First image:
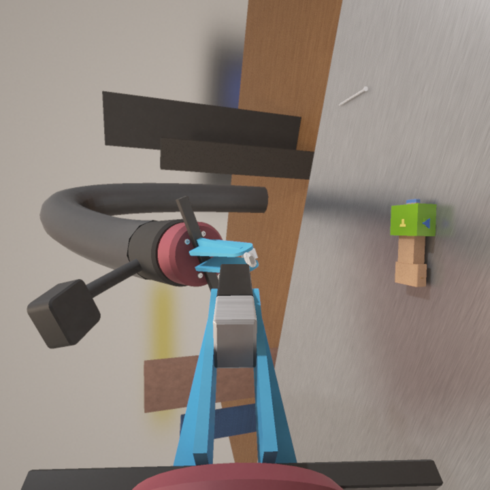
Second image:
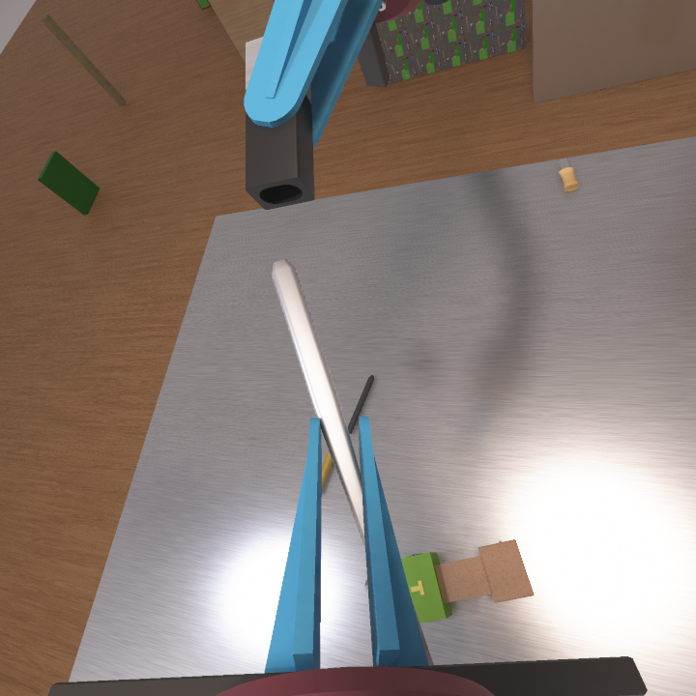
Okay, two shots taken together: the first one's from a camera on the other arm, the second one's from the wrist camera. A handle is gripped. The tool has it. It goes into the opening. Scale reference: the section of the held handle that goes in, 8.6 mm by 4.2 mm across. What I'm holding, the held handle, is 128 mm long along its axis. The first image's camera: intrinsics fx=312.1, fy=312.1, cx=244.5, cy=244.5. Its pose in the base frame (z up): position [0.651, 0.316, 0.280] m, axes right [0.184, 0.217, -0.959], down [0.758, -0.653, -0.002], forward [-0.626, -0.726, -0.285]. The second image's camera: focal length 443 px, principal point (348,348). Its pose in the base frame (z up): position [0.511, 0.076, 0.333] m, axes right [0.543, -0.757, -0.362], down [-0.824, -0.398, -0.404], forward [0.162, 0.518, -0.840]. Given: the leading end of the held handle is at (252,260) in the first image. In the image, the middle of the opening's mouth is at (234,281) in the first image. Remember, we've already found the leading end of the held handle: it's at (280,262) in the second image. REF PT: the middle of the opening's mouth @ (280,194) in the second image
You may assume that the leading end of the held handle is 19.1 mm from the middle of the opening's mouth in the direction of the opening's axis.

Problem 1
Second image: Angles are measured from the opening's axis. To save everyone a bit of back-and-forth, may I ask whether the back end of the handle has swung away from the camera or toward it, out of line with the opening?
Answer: Toward
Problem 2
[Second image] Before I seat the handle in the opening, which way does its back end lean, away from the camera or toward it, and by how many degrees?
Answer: Toward the camera, by 8 degrees.
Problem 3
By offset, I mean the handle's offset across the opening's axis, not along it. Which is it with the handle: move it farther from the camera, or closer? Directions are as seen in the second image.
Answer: Move it closer to the camera, 10.9 mm.
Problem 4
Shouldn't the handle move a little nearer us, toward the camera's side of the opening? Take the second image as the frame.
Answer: Yes
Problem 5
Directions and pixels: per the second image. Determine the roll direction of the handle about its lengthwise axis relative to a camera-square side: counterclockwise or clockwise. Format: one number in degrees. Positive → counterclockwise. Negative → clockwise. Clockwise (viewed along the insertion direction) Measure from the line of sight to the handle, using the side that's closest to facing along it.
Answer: -1
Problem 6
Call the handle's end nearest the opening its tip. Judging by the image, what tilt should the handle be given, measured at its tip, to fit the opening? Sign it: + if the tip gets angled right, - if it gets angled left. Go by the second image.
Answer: 15°
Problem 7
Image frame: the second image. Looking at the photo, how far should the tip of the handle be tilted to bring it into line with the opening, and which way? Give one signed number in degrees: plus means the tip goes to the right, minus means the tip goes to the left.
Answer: 15°
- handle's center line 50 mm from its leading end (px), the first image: (247,258)
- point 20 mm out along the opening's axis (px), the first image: (234,268)
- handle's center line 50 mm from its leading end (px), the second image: (324,399)
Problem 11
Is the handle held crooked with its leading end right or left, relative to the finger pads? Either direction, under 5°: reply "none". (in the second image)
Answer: left
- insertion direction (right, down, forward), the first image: [0.03, 0.27, -0.96]
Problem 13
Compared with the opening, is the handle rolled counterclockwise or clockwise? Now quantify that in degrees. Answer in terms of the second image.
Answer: clockwise, 18°
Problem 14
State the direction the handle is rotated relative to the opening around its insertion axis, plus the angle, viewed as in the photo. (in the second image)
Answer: clockwise, 18°
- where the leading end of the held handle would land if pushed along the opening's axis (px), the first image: (254,272)
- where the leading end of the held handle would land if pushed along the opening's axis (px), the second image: (279,211)
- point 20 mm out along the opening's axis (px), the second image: (281,251)
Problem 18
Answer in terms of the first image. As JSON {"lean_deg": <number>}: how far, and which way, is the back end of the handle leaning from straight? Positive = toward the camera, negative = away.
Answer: {"lean_deg": -17}
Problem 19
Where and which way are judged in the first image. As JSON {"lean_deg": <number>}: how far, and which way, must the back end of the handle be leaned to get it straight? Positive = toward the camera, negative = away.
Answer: {"lean_deg": 17}
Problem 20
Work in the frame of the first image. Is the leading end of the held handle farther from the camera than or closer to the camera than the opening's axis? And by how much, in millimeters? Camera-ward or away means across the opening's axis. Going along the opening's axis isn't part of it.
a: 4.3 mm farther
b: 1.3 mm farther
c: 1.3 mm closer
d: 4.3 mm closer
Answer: d
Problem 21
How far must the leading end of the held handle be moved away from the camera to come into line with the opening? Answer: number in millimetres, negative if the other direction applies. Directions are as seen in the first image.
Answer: 4.3
